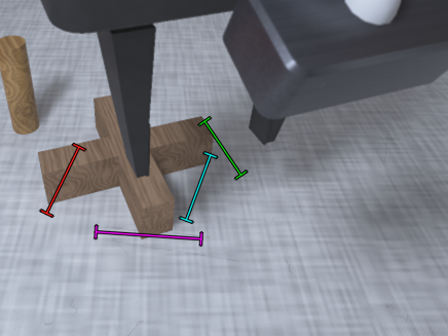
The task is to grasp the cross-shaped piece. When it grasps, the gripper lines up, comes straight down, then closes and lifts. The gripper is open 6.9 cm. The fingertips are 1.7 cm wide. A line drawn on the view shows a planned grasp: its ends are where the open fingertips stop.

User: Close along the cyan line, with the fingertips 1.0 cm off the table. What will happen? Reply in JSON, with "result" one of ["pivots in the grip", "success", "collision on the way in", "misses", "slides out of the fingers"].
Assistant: {"result": "collision on the way in"}
